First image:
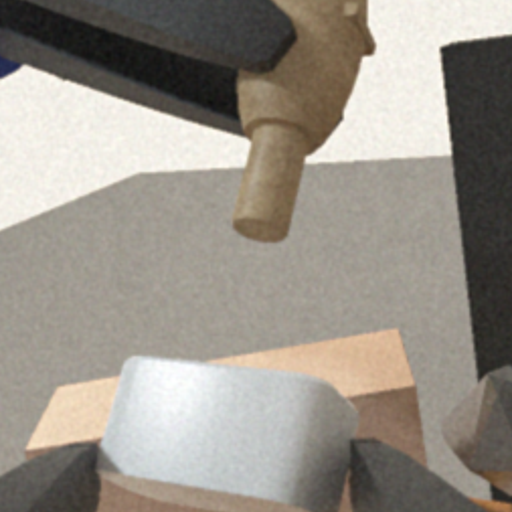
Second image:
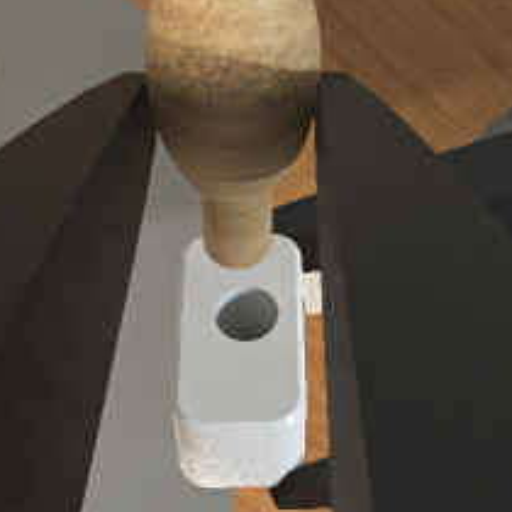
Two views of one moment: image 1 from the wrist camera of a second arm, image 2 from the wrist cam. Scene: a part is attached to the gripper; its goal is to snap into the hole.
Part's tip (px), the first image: (259,230)
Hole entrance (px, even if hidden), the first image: (249,383)
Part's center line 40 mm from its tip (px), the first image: (305,38)
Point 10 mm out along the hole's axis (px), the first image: (263,327)
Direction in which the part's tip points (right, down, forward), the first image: [-0.22, 0.94, -0.25]
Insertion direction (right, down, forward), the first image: [-0.24, 0.94, -0.26]
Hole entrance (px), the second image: (246,313)
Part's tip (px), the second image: (237,242)
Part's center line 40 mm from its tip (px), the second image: (233,58)
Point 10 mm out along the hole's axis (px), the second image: (245,279)
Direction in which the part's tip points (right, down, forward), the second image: [-0.03, 0.72, 0.69]
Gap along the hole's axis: 28.4 mm
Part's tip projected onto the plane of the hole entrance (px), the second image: (242,343)
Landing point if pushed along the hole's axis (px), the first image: (220,380)
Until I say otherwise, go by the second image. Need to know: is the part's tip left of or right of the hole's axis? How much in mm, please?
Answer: Left, 0.9 mm
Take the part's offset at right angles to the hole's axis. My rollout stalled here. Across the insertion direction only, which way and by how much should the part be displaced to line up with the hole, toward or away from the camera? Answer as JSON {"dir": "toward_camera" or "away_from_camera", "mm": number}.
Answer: {"dir": "away_from_camera", "mm": 5.9}
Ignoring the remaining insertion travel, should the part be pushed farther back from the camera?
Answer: Yes.
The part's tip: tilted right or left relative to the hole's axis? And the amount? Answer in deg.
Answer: Left, 0.7°
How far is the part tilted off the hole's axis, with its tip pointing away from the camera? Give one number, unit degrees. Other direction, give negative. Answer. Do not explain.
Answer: 0.7
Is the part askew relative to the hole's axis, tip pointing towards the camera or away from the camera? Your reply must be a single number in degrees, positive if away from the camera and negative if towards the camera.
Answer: 0.7
